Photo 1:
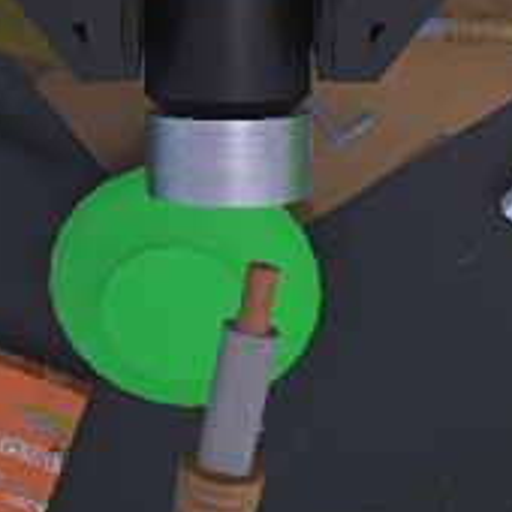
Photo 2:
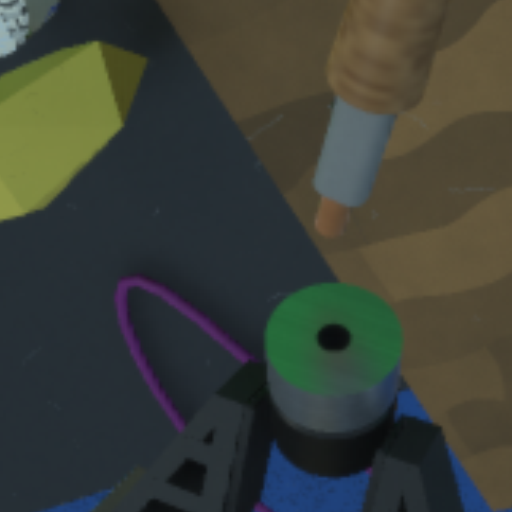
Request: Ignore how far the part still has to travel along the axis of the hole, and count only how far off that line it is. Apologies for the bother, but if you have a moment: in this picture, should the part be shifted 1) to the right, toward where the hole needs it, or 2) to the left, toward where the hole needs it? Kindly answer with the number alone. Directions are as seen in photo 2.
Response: 1
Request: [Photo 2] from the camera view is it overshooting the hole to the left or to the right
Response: to the left
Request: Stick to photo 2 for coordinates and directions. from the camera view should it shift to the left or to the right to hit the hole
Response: to the right
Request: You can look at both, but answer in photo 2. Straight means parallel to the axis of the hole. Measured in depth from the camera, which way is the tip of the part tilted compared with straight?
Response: Away from the camera
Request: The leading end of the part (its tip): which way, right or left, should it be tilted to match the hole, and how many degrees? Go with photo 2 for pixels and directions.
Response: Right, 10°
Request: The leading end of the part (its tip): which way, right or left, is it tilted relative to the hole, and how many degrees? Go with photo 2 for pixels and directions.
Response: Left, 10°
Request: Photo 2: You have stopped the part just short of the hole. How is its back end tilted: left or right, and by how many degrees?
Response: Right, 10°
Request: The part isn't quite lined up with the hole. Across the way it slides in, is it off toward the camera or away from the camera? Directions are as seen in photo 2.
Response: away
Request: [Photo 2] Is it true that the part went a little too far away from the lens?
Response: Yes
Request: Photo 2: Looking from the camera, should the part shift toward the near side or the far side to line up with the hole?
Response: Near side
